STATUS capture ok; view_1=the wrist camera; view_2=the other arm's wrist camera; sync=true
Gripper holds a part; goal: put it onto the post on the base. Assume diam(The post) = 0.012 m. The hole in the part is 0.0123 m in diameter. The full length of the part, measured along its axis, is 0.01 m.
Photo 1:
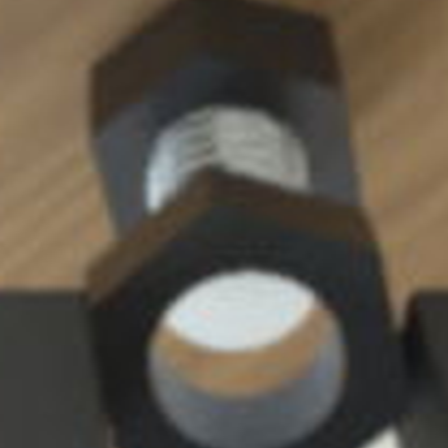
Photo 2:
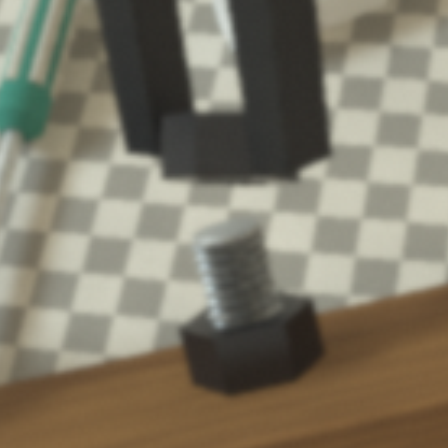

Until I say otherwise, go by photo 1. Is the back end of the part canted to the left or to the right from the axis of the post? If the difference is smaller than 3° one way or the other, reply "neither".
neither
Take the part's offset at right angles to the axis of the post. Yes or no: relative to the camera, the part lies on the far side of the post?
No
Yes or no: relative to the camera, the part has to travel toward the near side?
No
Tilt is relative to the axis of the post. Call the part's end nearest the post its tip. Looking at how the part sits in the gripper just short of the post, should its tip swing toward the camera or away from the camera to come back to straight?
Its tip should swing 22° toward the camera.
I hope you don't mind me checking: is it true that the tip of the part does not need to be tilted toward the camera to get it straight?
No
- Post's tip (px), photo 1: (235, 292)
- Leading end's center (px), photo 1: (239, 313)
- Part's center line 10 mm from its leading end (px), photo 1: (246, 363)
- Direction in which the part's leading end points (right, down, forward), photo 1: [0.14, -0.35, 0.93]
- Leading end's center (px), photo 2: (230, 181)
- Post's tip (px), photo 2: (225, 228)
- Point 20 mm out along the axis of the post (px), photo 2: (197, 107)
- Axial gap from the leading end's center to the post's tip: 7 mm
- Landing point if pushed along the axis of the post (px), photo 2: (239, 221)
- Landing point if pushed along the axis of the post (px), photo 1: (234, 252)
